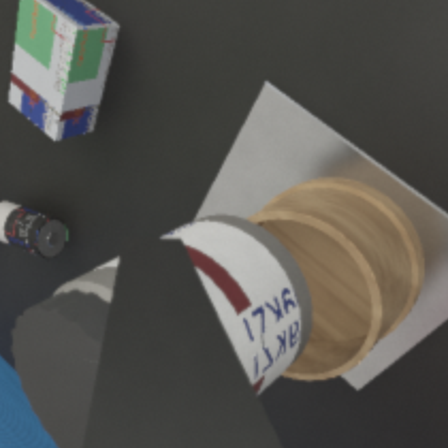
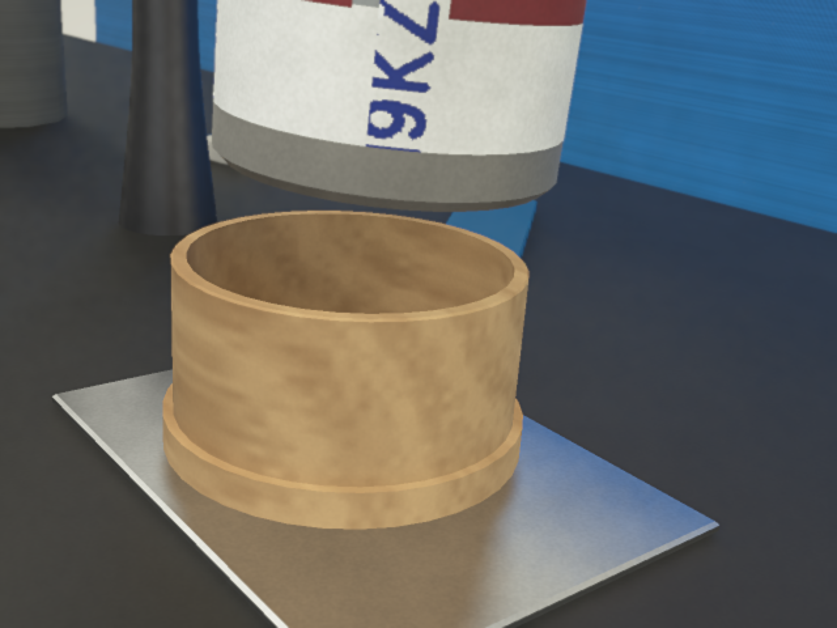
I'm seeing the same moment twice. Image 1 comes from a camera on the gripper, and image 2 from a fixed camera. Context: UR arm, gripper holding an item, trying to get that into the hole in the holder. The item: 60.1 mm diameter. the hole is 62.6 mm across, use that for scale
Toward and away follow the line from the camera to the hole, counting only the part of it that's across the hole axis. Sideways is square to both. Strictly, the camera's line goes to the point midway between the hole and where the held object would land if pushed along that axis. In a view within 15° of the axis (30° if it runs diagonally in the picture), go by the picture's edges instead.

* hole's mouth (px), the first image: (285, 301)
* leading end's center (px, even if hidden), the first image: (235, 296)
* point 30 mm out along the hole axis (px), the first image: (242, 336)
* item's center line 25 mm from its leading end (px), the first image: (191, 326)
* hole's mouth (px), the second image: (352, 256)
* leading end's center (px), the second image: (384, 166)
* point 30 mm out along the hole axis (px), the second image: (360, 99)
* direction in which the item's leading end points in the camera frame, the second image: [-0.11, 0.93, 0.35]
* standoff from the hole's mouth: 20.3 mm
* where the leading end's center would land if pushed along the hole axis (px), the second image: (378, 276)
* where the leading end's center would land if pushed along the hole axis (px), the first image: (264, 275)
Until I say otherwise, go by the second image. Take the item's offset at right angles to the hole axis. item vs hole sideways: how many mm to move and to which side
5.1 mm, left
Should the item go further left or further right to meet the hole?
left
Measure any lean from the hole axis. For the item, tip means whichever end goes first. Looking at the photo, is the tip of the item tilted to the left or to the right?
To the left.
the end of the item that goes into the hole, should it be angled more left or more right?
right
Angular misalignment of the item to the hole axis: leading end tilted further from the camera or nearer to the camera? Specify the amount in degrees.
0 degrees
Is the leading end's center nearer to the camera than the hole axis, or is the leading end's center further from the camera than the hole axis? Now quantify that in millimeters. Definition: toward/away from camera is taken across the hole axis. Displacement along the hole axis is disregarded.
11.2 mm nearer
